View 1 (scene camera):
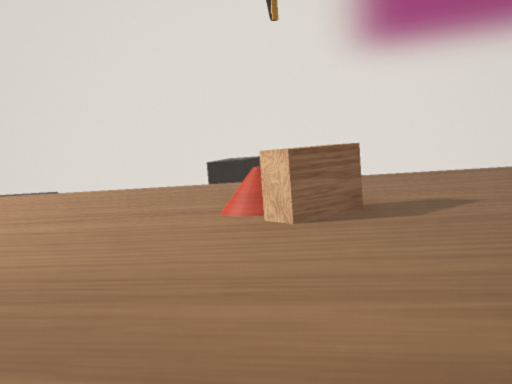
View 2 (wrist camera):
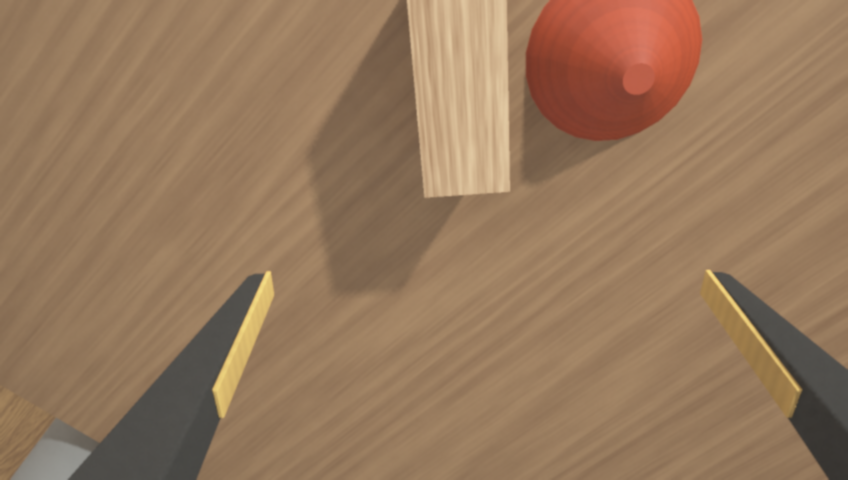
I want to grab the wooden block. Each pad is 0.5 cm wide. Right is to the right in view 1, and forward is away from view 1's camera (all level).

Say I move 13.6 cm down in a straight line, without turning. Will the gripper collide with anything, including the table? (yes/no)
yes
